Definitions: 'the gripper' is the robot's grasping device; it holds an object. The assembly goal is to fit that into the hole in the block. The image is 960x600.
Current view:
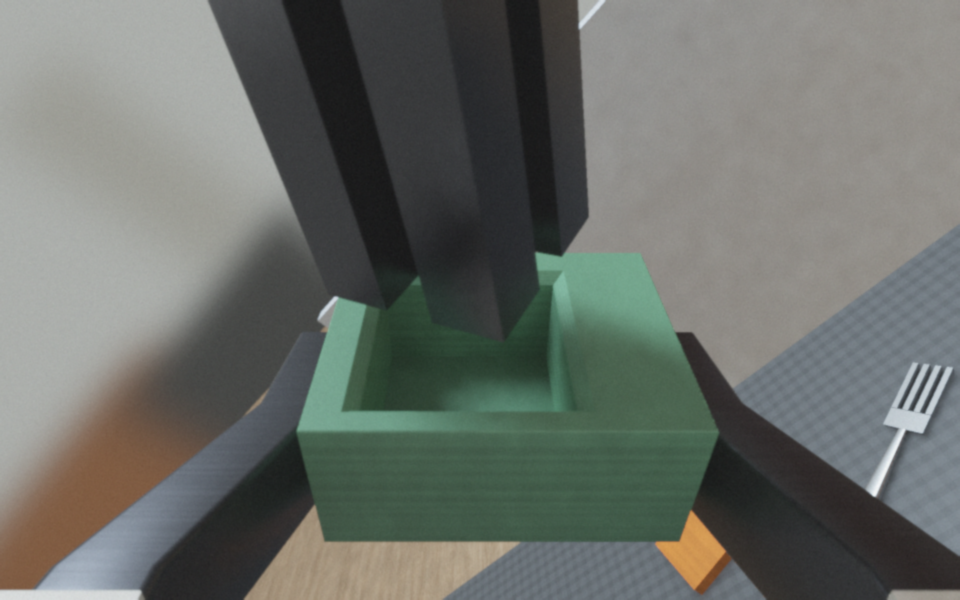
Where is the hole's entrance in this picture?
(468, 330)
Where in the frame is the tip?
(462, 255)
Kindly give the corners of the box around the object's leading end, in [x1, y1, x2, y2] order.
[328, 194, 589, 342]
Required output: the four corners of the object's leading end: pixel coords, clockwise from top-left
(328, 295), (433, 194), (589, 217), (504, 342)
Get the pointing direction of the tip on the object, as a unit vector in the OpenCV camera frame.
[0.17, 0.77, 0.62]
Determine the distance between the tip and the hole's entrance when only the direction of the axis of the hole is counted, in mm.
13.2 mm
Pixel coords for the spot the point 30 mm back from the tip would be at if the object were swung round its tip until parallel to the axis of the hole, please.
(460, 53)
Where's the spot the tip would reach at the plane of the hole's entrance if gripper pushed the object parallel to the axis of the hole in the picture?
(462, 321)
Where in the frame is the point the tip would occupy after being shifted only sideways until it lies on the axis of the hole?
(468, 263)
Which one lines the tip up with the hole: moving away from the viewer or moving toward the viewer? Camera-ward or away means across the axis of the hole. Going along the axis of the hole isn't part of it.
toward
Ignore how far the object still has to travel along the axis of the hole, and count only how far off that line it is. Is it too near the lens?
No
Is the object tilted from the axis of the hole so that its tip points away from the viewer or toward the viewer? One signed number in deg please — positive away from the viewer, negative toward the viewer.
3
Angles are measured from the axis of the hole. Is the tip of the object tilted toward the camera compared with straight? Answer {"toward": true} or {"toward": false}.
{"toward": false}
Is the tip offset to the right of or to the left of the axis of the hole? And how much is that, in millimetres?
left, 1.0 mm
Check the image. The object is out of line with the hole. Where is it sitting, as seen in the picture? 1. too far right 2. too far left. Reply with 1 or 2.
2
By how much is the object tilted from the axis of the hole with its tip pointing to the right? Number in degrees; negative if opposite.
10
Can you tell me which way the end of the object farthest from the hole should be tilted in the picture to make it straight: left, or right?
Right
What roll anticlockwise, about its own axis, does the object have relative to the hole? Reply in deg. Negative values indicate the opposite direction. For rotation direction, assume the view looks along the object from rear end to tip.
-30
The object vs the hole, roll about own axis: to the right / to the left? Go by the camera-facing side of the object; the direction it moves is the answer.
left
